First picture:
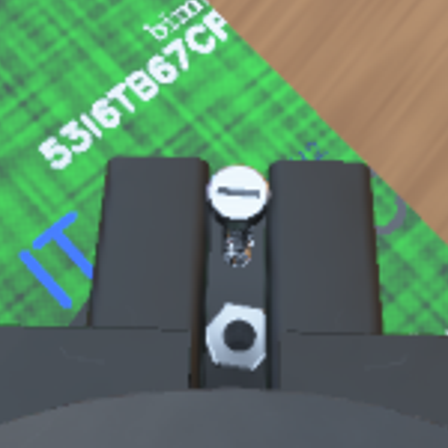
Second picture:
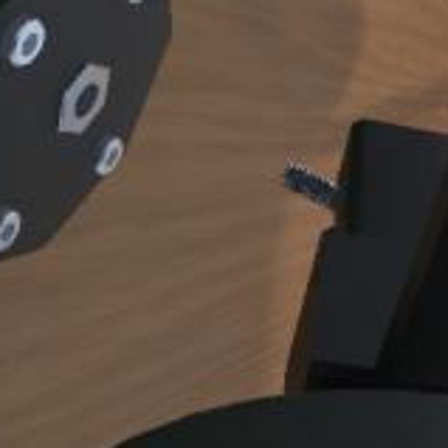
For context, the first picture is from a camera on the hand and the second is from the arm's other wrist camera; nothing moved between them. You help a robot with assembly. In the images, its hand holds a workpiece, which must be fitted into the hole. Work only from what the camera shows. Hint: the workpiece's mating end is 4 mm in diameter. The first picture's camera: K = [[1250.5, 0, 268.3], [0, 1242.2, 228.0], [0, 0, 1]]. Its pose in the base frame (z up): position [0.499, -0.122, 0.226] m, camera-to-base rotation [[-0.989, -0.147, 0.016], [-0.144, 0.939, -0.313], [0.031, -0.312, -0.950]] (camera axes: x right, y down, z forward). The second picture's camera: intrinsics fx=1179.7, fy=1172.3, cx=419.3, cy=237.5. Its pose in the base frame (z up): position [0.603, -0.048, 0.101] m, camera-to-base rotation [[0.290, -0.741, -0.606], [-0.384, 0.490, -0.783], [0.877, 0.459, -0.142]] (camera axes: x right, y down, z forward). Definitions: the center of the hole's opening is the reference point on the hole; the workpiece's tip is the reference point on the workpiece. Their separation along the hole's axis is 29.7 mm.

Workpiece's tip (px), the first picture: [237, 254]
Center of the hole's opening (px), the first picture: [239, 335]
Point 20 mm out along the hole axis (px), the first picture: [240, 304]
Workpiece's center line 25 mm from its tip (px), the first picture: [238, 194]
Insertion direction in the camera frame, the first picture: [-0.03, 0.31, 0.95]
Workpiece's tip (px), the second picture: [287, 174]
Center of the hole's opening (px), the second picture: [86, 100]
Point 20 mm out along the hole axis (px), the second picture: [208, 165]
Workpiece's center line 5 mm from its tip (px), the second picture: [319, 190]
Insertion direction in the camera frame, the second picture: [-0.88, -0.46, 0.14]
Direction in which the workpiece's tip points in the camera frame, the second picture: [-0.88, -0.46, 0.14]
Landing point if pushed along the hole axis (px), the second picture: [107, 80]
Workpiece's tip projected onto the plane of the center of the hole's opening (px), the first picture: [235, 307]
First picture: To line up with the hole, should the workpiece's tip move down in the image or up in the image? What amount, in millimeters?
Down, 5 mm
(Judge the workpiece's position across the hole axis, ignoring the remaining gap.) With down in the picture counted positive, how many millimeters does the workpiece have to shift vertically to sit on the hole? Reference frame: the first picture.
5 mm
